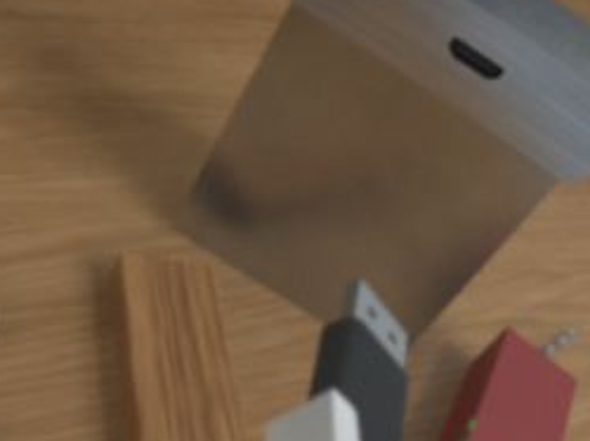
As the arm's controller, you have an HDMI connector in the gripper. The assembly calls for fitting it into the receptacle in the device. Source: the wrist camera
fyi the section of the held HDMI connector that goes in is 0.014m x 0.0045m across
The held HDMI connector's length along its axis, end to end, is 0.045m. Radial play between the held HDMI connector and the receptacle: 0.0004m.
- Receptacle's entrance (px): (474, 60)
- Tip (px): (372, 310)
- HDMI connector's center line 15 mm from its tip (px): (362, 382)
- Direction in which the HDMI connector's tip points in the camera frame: [0.20, -0.72, 0.66]
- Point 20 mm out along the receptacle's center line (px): (463, 94)
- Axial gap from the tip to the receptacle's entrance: 87 mm
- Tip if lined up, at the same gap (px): (400, 272)
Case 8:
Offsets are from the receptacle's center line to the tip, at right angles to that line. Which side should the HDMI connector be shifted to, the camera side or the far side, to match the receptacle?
The camera side, 9 mm.
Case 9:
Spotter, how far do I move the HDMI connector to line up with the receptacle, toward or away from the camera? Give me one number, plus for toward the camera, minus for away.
+9 mm
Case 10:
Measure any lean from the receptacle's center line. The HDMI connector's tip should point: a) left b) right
b
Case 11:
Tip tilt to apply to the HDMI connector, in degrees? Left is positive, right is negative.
-9.2°
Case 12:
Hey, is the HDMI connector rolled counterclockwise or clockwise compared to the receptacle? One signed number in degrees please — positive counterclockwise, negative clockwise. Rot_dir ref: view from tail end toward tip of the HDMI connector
-28.6
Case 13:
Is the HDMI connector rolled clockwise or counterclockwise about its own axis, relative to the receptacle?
Clockwise
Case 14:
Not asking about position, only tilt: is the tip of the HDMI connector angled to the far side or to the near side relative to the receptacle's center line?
Near side
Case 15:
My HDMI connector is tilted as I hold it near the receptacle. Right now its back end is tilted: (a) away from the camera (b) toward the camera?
a
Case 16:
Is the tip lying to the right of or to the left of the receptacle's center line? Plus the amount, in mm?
Left, 2 mm
